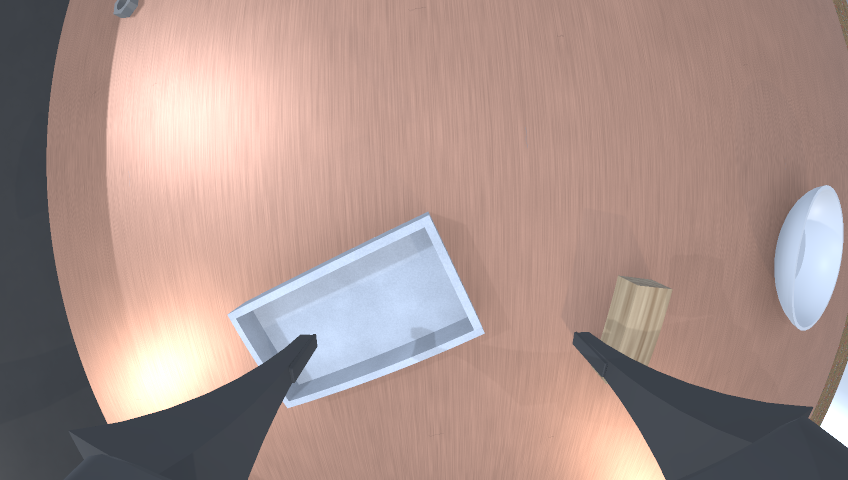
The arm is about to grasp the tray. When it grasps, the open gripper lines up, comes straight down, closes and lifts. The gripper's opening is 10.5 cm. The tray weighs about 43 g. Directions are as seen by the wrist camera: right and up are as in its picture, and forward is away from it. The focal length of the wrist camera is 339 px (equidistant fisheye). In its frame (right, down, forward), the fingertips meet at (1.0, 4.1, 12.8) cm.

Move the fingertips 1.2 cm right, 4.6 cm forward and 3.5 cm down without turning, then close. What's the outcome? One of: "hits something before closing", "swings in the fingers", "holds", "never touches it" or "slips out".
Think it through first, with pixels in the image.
Open fingertips: (366, 376) and (552, 371)
Their height above the table: 1.0 cm
Way in: a finger hits the tray at (361, 383).
Answer: hits something before closing

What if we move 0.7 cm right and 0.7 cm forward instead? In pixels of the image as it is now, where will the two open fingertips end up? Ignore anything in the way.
(338, 336) and (580, 332)

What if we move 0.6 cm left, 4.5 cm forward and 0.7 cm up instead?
(331, 302) and (529, 303)

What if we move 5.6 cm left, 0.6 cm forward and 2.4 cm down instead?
(218, 374) and (438, 393)

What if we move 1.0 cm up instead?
(315, 315) and (574, 313)

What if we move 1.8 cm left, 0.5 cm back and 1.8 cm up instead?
(269, 297) and (538, 300)

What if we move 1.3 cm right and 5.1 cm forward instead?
(367, 314) and (556, 312)
